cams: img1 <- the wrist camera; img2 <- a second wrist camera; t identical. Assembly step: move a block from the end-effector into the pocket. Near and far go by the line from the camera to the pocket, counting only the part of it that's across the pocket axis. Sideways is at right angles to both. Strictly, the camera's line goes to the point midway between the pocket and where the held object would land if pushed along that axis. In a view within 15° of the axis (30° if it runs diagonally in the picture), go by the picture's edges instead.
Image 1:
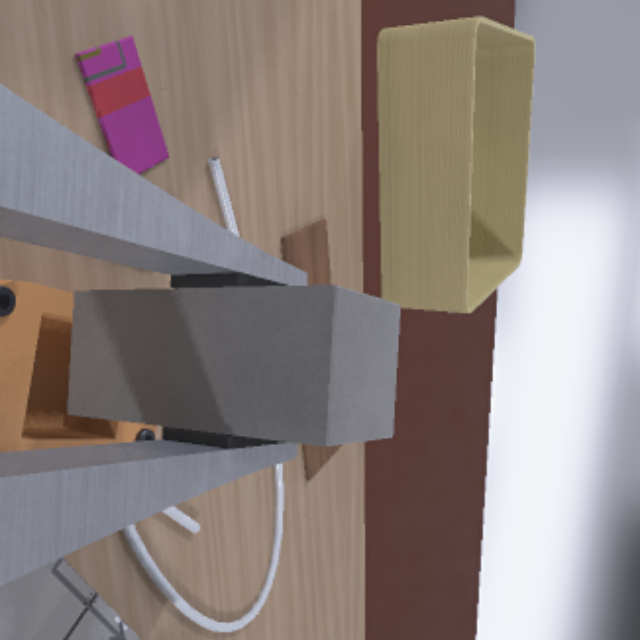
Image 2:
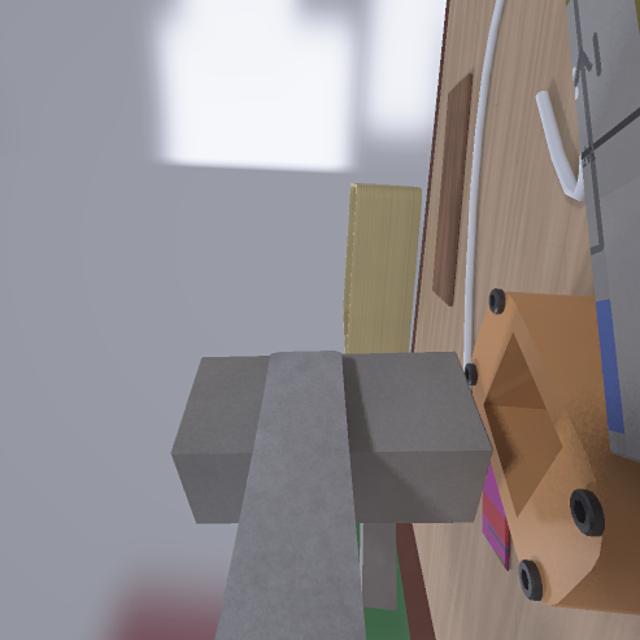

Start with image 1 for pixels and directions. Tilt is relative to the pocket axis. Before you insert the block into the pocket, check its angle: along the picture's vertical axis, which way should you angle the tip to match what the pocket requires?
Up

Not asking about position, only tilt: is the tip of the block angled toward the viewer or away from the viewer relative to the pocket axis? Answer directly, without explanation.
away

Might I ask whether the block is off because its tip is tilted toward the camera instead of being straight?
No

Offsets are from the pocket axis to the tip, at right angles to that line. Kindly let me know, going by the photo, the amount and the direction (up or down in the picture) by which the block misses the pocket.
Up, 7.3 mm

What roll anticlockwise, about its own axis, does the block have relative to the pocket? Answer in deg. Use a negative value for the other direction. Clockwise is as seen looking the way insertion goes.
4

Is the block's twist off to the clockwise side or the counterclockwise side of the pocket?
counterclockwise
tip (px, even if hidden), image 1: (117, 355)
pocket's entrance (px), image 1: (81, 380)
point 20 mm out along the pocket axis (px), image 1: (144, 391)
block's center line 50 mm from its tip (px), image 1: (295, 364)
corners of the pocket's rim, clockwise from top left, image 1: (42, 311), (133, 331), (115, 439), (21, 438)
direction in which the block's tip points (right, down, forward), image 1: [-0.86, -0.05, 0.51]
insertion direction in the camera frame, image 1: [-0.88, -0.13, 0.46]
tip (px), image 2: (465, 433)
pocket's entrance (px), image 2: (514, 421)
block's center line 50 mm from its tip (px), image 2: (260, 435)
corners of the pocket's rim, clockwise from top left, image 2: (513, 331), (562, 446), (517, 518), (483, 404)
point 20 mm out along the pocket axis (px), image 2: (426, 414)
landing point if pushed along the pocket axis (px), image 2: (505, 436)
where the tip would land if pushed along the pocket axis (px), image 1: (89, 351)

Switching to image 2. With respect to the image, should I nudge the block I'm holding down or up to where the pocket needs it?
up

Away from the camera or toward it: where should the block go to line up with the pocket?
Toward it
